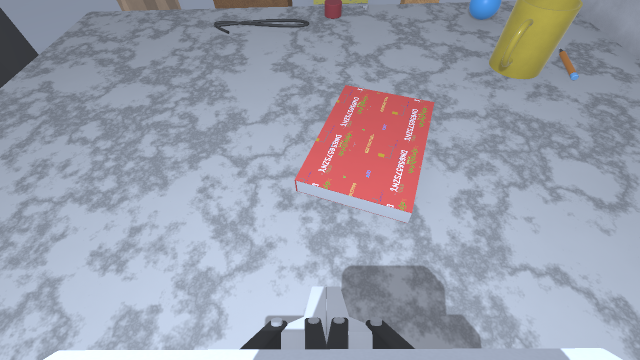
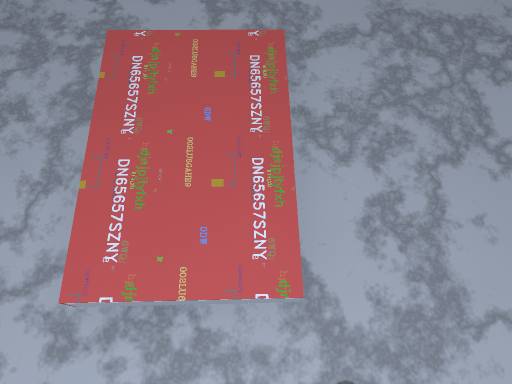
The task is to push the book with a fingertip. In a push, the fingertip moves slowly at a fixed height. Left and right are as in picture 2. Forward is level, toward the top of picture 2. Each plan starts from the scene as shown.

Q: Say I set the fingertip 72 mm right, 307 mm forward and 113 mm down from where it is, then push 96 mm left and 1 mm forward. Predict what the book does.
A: It slides, and turns counterclockwise by about 25° (seen from above).

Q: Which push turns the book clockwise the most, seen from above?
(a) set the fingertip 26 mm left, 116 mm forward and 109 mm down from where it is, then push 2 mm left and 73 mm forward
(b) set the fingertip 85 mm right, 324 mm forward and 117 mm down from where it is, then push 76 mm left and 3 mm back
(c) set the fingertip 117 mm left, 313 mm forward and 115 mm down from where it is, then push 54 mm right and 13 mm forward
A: (c)

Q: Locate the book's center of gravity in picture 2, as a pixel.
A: (192, 151)

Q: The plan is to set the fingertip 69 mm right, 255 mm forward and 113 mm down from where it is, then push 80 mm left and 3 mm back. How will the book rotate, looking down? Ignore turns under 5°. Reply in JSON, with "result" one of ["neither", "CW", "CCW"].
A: {"result": "neither"}

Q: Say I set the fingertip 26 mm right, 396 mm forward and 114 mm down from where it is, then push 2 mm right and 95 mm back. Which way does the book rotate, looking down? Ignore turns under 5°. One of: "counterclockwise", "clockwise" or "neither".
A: clockwise

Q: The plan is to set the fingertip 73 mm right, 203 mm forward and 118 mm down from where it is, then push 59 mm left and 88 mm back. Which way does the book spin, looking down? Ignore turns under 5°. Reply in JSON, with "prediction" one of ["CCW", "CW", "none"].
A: {"prediction": "CW"}

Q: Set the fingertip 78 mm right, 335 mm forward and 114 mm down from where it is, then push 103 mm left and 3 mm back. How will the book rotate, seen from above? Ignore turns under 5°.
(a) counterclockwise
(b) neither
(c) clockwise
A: a

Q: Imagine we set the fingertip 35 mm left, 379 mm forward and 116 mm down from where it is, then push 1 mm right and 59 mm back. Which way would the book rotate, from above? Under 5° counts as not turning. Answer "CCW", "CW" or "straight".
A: straight
